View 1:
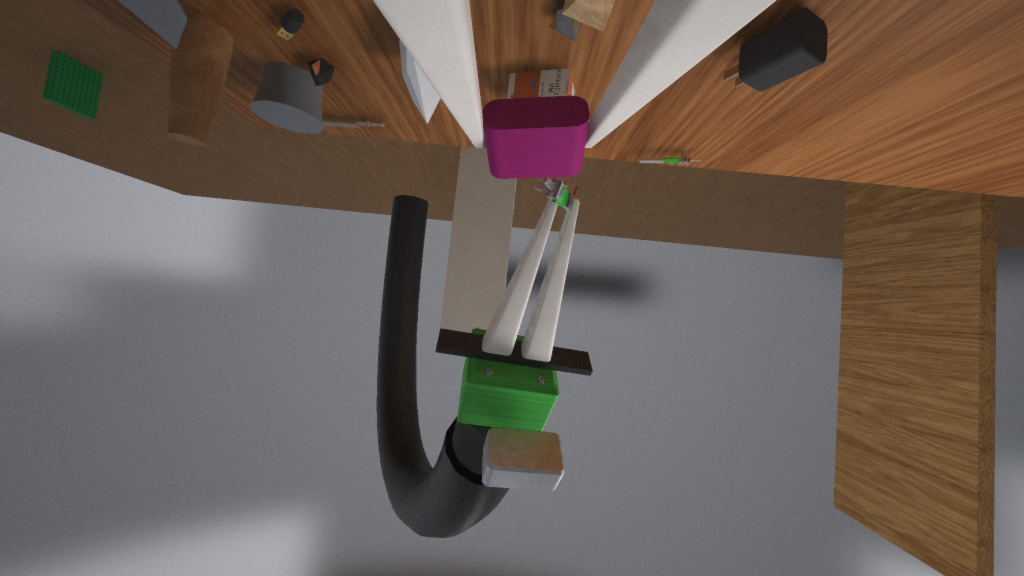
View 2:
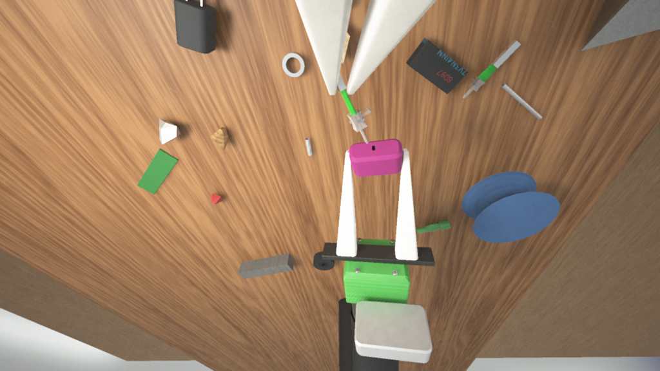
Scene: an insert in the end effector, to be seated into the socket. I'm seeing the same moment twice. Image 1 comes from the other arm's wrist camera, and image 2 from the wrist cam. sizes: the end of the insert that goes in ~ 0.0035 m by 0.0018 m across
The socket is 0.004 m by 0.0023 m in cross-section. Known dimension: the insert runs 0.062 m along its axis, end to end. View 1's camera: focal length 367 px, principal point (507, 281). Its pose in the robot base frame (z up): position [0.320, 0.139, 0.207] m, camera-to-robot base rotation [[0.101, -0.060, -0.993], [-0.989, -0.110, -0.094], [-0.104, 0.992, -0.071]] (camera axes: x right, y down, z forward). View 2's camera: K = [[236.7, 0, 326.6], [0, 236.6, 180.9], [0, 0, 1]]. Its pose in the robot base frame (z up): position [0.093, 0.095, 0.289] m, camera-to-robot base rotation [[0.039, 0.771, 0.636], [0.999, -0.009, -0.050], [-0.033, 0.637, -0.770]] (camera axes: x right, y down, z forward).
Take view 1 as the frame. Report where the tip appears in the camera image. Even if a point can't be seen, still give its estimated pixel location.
(545, 179)

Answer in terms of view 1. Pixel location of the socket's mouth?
(537, 165)

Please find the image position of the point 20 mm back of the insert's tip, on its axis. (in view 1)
(556, 190)

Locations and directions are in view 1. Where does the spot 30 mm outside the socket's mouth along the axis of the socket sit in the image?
(537, 214)

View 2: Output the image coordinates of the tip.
(367, 142)

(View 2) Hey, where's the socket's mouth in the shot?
(373, 148)

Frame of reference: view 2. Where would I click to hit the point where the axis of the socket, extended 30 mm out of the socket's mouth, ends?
(369, 119)

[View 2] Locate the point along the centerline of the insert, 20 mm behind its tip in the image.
(354, 116)

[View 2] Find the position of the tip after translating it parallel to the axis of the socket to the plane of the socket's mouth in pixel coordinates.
(368, 149)

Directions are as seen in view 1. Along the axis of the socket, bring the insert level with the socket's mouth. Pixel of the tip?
(545, 166)

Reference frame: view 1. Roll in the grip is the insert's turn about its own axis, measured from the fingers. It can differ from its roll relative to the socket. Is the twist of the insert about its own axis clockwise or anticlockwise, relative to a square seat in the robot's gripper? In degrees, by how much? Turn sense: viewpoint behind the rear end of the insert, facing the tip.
Can't tell exactly from this view: probably between 4 degrees anticlockwise and 40 degrees anticlockwise. I'd look again from closer, or from another side.

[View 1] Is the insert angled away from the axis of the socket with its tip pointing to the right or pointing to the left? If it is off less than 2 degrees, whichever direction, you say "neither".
left

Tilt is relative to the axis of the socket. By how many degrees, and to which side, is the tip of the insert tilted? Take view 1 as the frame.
16° to the left

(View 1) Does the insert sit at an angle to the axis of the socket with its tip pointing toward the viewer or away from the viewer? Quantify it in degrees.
toward, 29 degrees

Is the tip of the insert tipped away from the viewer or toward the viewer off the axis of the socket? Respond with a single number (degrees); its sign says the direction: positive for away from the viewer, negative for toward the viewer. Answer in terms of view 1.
-29

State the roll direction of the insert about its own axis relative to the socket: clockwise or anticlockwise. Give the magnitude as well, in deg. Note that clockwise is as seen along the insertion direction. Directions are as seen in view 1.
Can't tell exactly from this view: probably between 20 degrees anticlockwise and 56 degrees anticlockwise. A closer look or another angle would help.

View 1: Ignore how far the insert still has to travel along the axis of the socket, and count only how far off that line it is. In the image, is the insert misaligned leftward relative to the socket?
No

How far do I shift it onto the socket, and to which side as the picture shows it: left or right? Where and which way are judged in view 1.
3.3 mm to the left
